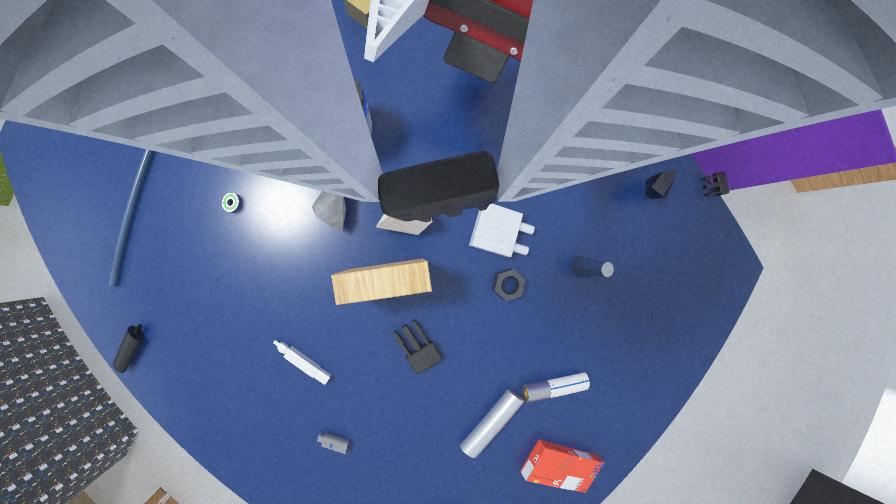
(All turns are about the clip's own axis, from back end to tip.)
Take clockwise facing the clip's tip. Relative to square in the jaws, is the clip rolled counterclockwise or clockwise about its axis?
Clockwise

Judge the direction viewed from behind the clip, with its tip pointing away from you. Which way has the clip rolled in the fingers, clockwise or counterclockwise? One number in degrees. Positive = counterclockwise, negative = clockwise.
11.3

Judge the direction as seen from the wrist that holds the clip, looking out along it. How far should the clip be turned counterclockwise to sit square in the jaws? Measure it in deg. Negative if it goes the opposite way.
-11.3

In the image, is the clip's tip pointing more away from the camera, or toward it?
Away
